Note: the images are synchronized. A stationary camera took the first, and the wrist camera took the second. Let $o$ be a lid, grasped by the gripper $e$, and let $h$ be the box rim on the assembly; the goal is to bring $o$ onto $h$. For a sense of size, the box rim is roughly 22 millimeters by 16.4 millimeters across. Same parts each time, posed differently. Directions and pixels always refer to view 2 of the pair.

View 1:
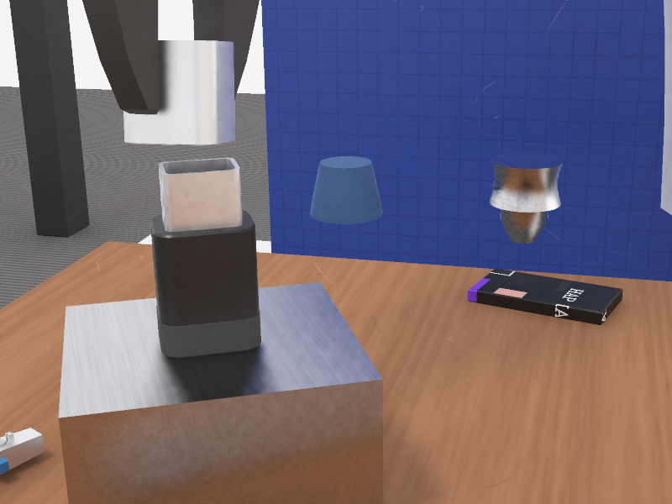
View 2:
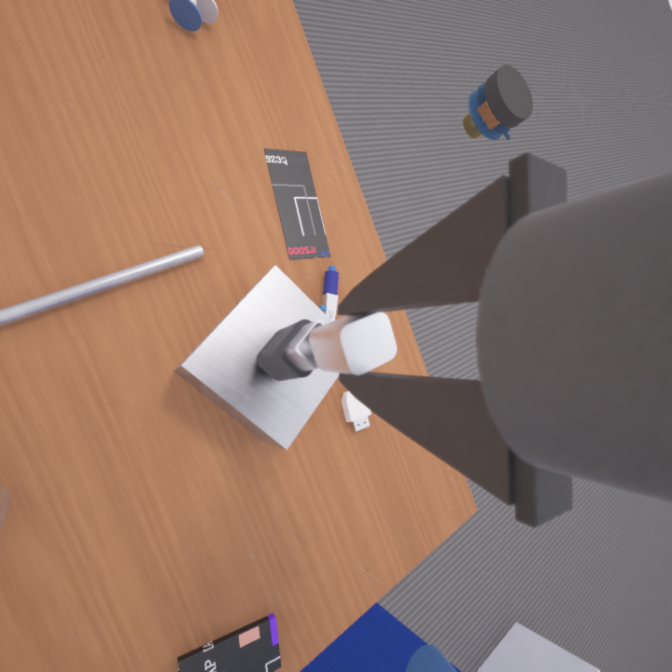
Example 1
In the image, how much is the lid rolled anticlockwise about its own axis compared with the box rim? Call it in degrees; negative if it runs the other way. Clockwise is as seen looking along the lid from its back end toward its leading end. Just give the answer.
-28
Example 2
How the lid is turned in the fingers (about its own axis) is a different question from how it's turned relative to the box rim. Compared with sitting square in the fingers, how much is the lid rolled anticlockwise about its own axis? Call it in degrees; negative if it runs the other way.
19
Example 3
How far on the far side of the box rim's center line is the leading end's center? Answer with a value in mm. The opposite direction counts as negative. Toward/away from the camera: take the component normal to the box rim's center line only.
6.7
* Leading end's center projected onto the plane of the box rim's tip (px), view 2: [330, 345]
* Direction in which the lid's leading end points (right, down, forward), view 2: [-0.54, 0.01, 0.84]

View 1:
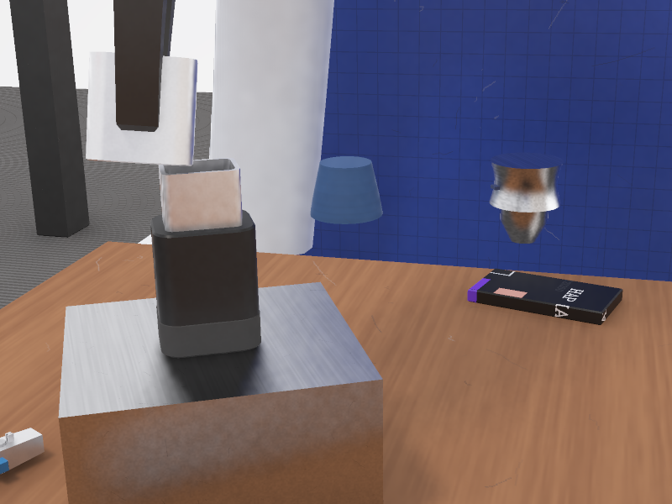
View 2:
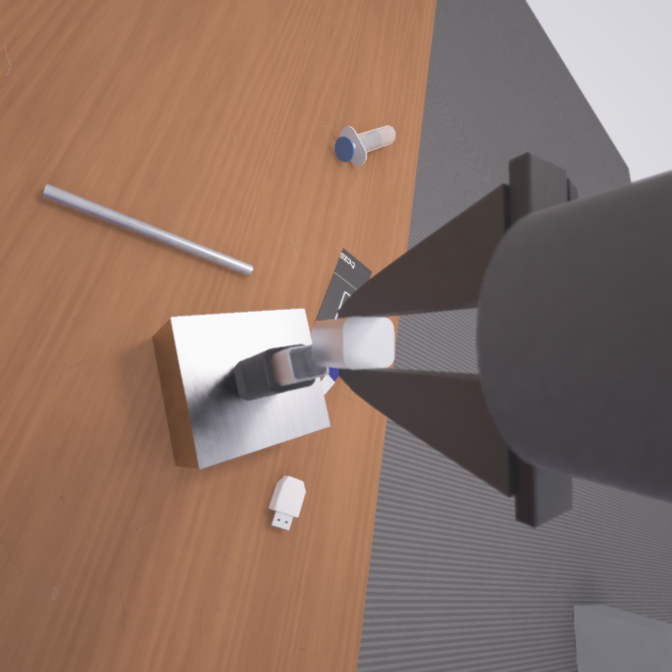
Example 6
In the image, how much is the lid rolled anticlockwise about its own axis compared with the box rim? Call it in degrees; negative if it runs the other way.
-6
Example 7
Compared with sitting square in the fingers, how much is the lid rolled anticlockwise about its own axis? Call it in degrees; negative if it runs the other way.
0
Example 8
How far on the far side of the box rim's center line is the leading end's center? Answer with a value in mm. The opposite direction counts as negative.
16.9
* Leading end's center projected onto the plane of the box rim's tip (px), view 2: [331, 344]
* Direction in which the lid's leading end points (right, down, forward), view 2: [-0.54, 0.01, 0.84]

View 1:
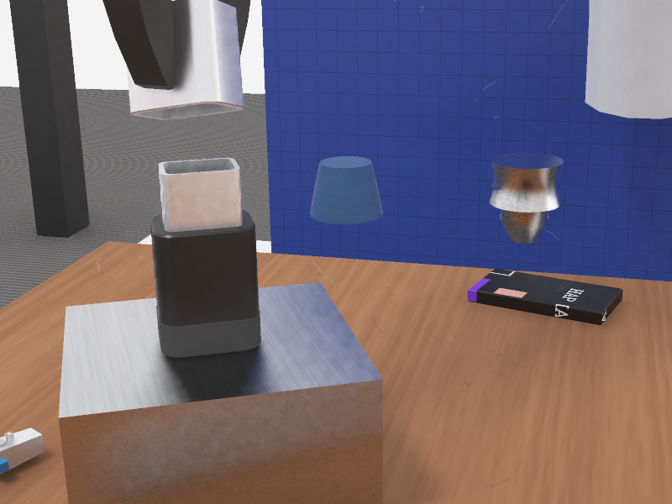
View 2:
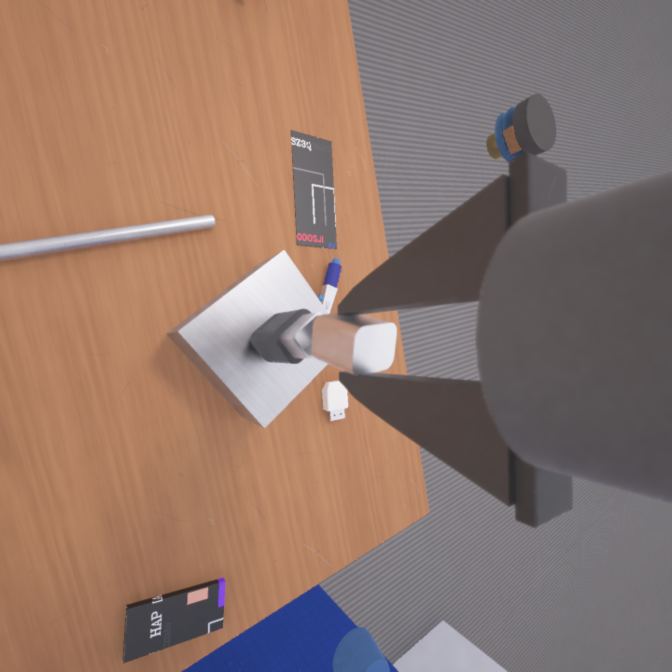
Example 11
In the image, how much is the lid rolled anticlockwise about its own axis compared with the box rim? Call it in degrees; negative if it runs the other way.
-34
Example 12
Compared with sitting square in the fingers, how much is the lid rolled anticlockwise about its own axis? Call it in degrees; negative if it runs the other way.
7
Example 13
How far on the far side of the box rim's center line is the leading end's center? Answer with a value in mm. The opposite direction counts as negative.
2.6
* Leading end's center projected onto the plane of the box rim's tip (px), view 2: [318, 335]
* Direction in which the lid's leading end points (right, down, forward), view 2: [-0.68, -0.24, 0.69]

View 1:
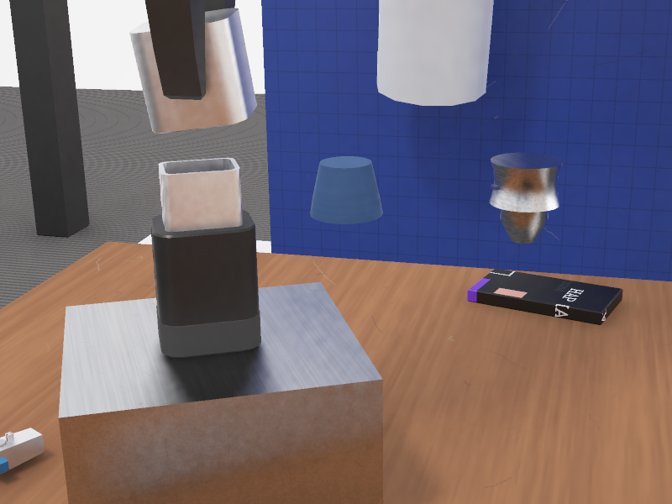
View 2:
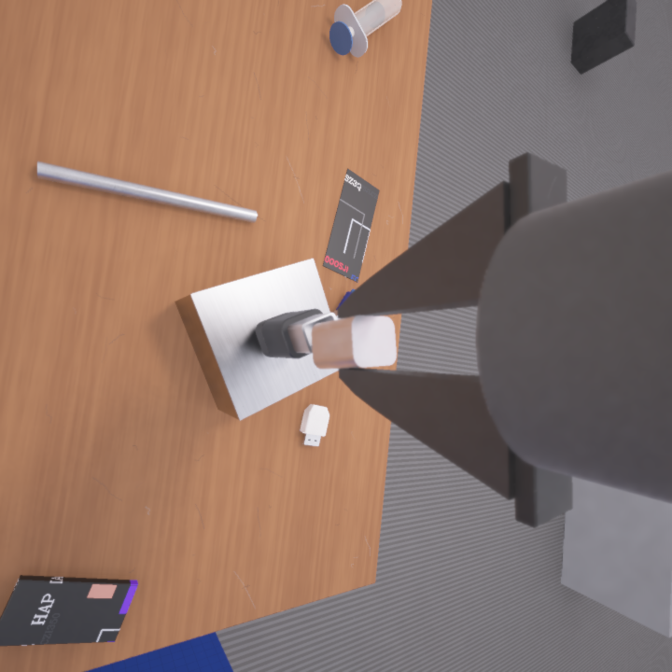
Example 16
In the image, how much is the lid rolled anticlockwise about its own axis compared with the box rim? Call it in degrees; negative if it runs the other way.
-20
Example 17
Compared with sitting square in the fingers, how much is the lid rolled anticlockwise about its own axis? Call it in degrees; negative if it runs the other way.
0
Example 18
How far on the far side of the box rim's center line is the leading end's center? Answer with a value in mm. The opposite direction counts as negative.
-1.1
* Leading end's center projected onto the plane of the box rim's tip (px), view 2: [321, 345]
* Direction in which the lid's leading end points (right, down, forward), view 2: [-0.67, 0.08, 0.74]

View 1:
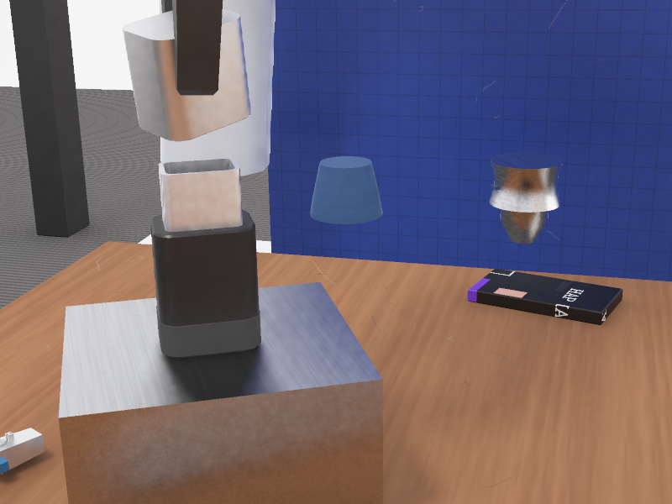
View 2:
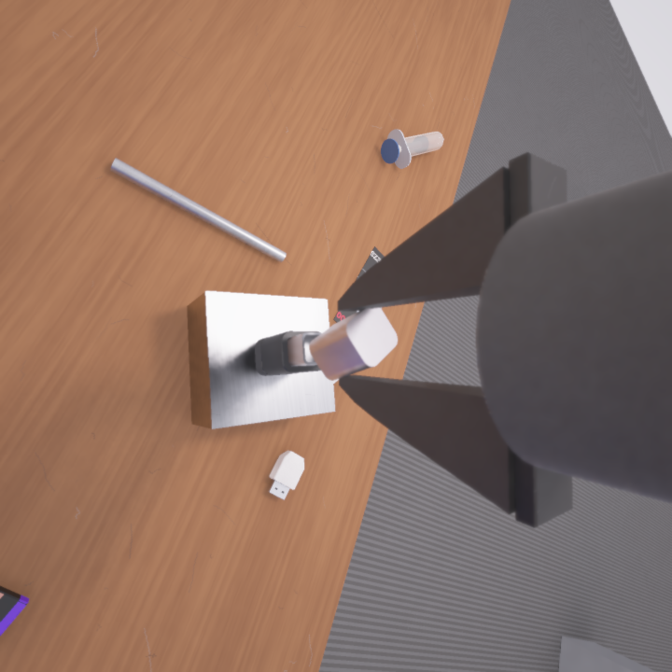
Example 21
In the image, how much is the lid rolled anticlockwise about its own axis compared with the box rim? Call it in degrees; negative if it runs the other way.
29
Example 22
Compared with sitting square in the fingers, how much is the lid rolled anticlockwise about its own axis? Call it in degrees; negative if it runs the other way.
28
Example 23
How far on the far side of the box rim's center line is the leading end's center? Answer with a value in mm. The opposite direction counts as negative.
-0.6
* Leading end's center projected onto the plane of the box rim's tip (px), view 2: [320, 353]
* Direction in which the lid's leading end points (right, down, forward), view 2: [-0.63, 0.29, 0.72]
